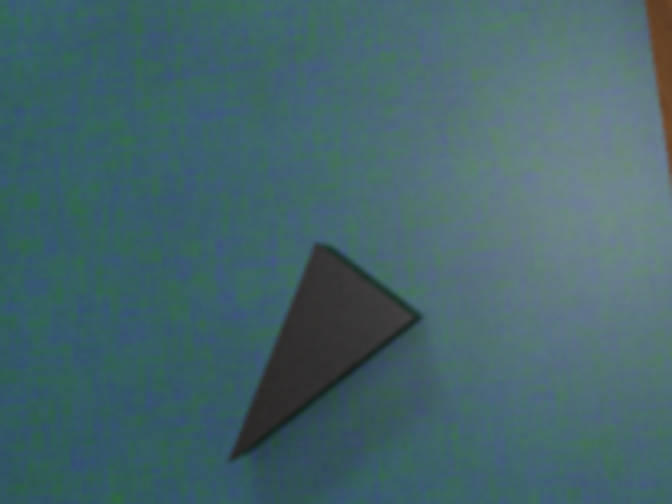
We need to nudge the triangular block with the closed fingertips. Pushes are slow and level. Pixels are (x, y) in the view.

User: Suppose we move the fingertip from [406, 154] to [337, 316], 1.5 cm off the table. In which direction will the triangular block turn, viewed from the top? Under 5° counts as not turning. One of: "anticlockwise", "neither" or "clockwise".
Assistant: neither

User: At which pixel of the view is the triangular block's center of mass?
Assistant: [328, 338]
